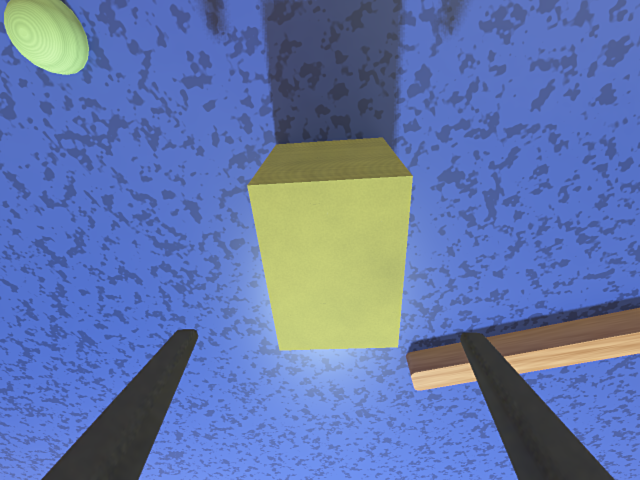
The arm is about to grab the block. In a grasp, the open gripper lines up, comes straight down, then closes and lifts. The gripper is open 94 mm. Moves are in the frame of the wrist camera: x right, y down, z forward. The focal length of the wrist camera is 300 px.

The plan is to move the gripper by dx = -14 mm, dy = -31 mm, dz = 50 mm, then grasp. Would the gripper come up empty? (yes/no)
yes
